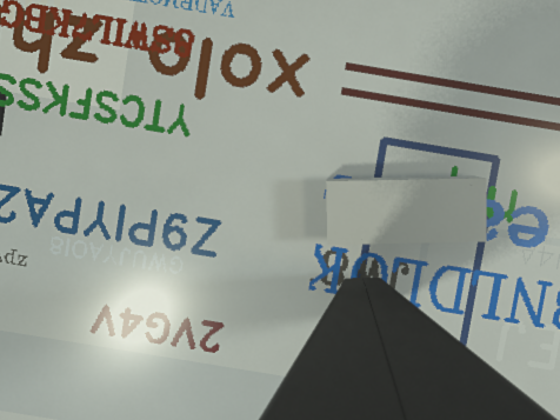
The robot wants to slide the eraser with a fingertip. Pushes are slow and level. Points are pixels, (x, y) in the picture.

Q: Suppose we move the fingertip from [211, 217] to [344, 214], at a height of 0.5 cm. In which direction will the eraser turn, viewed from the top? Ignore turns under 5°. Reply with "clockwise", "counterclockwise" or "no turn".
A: no turn

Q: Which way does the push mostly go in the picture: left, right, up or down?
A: right
